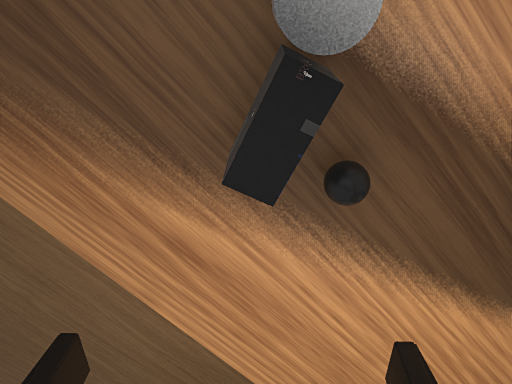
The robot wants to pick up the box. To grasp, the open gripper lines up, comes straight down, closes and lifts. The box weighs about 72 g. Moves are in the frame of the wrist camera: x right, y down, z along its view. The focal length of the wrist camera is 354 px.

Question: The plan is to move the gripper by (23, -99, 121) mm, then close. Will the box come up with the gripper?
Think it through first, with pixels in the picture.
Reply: Open fingertips: (201, 131) and (356, 133)
Their height above the table: 61 mm
Way in: clear.
The fingers overlap it by 10 mm from their tips.
Width at the pads: 54 mm
Once gripped, the pads press on it about 10° from head-on.
Weight: about 72 g
Center of mass: (277, 123), 1 mm horizontally from the middle of where it's gripped
The pads can hold that.
Answer: Yes.
